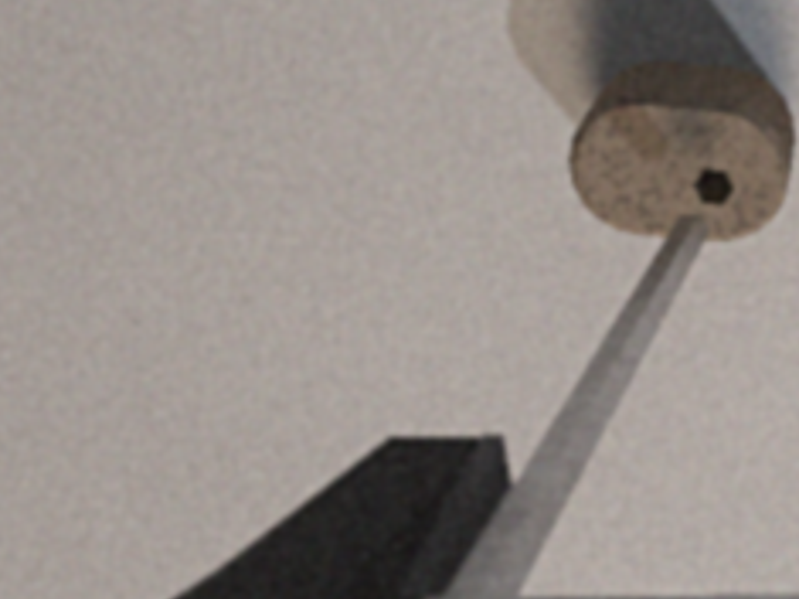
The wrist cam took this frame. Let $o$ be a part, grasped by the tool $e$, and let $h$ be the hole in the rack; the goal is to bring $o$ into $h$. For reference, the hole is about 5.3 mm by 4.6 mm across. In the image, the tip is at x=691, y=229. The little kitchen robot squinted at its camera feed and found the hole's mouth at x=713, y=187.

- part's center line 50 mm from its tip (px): x=591, y=405
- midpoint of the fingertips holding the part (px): x=698, y=490
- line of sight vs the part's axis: 20°
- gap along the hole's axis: 9.3 mm
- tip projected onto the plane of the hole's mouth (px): x=699, y=204

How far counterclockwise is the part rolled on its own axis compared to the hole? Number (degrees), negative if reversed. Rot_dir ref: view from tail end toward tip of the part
7

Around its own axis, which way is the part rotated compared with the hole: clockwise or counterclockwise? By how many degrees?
counterclockwise, 7°

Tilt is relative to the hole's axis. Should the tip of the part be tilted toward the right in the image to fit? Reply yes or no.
no

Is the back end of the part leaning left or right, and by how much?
Left, 4°

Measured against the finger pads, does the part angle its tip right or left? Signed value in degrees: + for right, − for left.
0

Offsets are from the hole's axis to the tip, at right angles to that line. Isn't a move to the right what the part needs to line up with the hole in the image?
Yes

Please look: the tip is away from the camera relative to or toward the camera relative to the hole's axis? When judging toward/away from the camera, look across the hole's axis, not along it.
away

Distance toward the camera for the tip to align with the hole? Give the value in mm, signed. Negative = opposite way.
2.7
